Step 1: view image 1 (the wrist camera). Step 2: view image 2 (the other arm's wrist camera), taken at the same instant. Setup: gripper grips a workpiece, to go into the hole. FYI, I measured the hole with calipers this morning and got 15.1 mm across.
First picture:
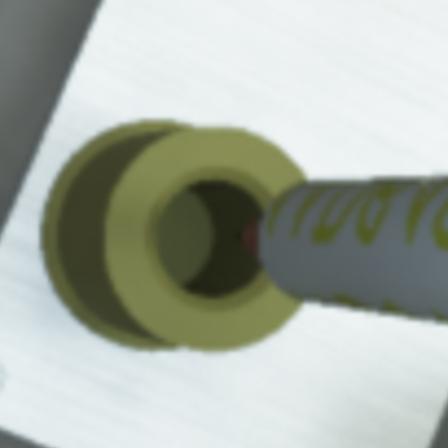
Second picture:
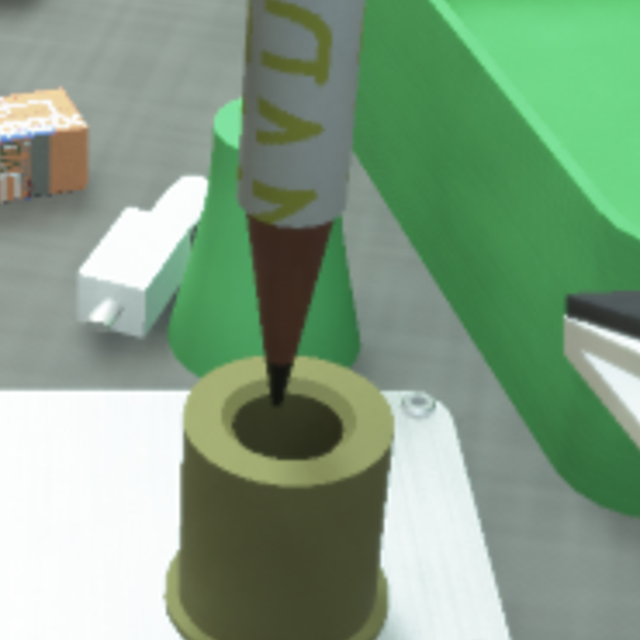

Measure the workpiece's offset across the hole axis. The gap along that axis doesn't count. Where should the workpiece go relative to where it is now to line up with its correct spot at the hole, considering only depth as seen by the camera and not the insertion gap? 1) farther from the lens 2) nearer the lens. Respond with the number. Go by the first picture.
2

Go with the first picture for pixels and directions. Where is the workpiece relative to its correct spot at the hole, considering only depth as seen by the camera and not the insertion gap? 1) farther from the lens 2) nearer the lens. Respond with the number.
1

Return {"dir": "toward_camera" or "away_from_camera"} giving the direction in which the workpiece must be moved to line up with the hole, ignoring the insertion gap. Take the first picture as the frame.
{"dir": "toward_camera"}
